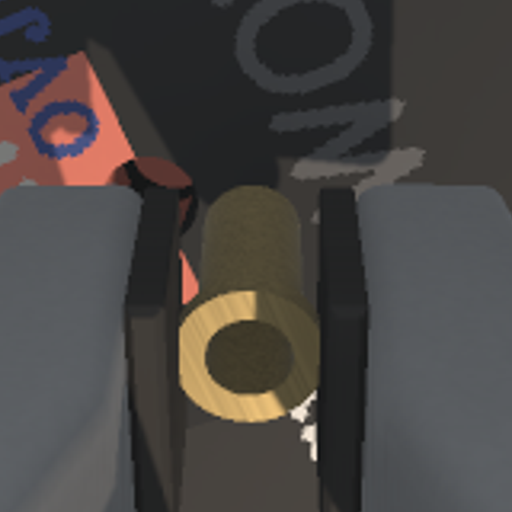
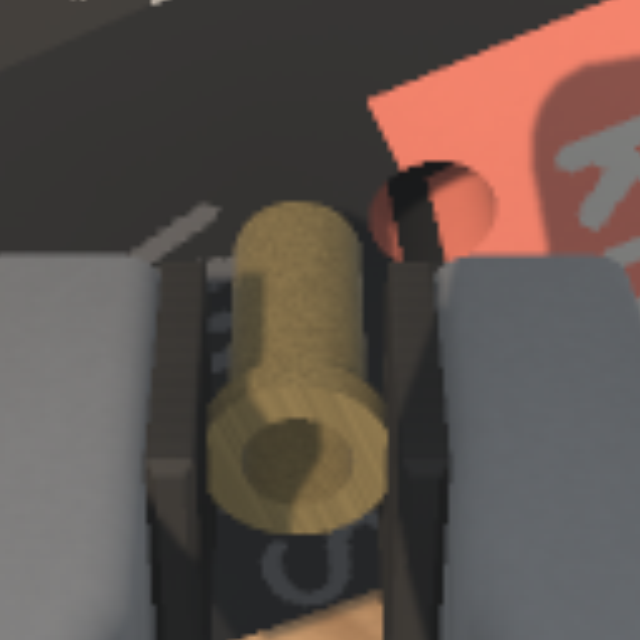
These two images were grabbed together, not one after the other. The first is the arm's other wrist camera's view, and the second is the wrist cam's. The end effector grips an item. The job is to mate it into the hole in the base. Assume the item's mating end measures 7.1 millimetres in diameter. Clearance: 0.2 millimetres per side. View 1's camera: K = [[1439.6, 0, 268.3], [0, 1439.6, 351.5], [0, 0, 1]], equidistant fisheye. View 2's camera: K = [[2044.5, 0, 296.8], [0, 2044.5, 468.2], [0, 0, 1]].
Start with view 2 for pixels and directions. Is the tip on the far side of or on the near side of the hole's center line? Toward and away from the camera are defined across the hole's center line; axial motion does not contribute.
near side
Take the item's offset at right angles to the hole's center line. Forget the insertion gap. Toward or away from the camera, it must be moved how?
Away from the camera
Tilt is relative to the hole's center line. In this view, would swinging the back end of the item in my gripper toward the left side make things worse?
Yes
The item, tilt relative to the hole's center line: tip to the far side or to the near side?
far side
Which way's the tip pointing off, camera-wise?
Away from the camera.
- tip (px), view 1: (252, 229)
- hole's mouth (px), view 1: (150, 201)
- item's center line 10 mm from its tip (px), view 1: (250, 295)
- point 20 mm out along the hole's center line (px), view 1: (100, 322)
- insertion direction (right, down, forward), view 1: [0.09, -0.48, 0.88]
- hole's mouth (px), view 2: (432, 214)
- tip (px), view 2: (297, 255)
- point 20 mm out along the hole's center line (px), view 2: (486, 446)
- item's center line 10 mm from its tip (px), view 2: (297, 363)
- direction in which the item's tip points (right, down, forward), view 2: [0.00, -0.64, 0.77]
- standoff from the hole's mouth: 4 mm
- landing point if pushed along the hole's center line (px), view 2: (291, 216)
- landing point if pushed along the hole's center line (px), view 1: (256, 209)
